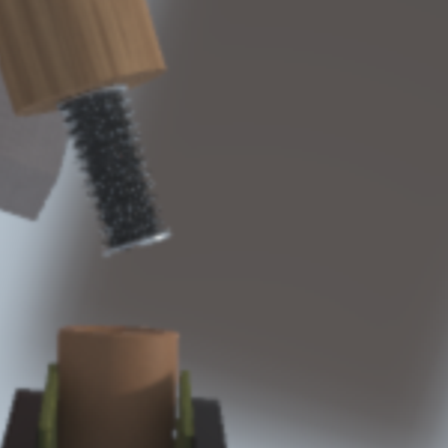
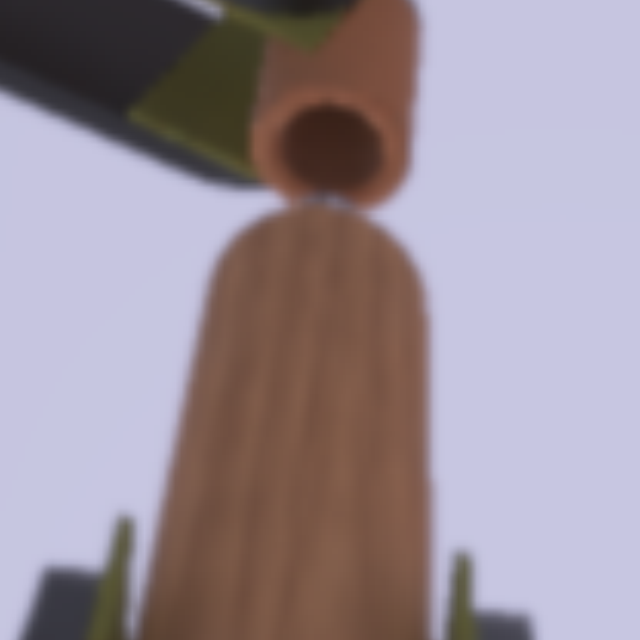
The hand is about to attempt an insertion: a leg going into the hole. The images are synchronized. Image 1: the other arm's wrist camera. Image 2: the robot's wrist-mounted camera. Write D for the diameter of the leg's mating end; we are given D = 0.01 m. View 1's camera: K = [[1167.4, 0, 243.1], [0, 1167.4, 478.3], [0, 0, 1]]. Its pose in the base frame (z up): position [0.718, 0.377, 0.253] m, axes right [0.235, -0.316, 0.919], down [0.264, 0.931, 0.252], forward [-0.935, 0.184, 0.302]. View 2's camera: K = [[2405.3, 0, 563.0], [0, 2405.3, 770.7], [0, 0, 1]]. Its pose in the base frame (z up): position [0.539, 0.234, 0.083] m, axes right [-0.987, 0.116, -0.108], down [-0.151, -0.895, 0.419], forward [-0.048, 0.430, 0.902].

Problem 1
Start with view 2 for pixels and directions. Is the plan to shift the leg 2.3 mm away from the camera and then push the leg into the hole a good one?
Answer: No. That move goes the wrong way. Tilt the leg's rear end 19° away from the camera, pivoting on its tip. Move the leg 2.3 mm toward the camera. Then push it straight in.
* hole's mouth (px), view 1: [118, 329]
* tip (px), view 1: [137, 246]
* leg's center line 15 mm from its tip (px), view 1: [103, 134]
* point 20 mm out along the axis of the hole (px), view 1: [122, 178]
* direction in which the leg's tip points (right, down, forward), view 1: [0.28, 0.93, 0.24]
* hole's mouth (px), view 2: [331, 153]
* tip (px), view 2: [323, 241]
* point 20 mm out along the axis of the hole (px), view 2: [316, 277]
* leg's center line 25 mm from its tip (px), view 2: [315, 330]
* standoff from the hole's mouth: 11.3 mm
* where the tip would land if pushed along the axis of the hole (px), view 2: [332, 173]
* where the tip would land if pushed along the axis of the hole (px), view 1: [135, 330]
